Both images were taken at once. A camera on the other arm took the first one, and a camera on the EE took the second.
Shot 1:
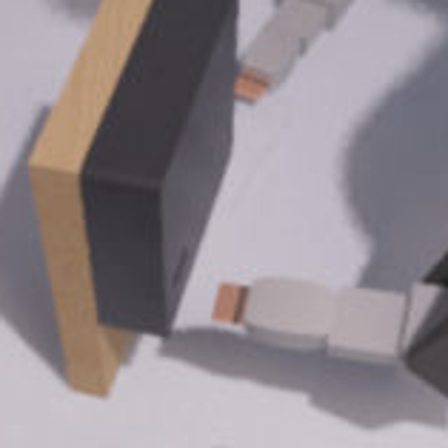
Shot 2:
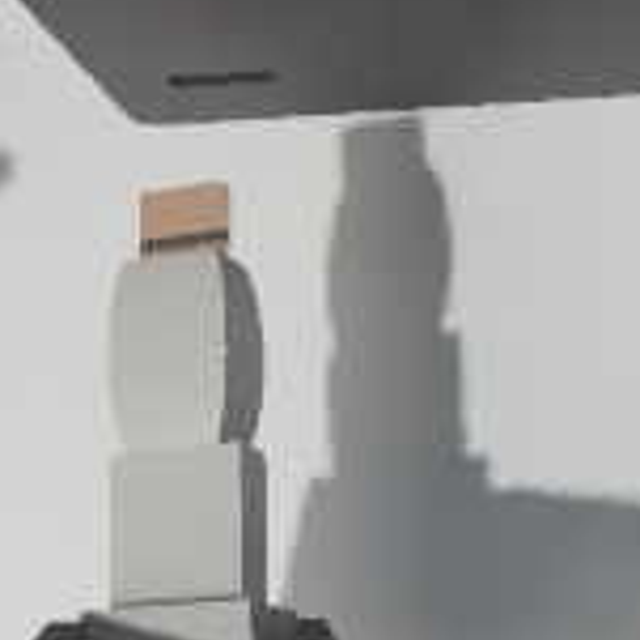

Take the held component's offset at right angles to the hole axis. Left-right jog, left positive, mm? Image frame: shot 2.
-3.6 mm
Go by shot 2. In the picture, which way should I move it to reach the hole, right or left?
right
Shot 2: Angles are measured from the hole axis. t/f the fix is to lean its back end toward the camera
false
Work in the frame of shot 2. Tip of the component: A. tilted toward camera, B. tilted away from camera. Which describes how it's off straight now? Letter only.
B
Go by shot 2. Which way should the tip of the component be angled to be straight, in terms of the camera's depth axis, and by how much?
Toward the camera, 4°
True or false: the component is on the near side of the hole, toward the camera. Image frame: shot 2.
False
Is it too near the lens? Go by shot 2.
No
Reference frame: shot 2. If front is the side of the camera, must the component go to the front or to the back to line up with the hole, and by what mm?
To the front, 4.5 mm.
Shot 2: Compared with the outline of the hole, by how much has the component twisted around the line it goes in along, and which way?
Anticlockwise, 12°.
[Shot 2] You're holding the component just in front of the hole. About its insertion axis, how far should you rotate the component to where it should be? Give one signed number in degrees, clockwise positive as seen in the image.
+12°
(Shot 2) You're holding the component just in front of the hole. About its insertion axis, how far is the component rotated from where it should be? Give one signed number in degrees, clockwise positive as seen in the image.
-12°
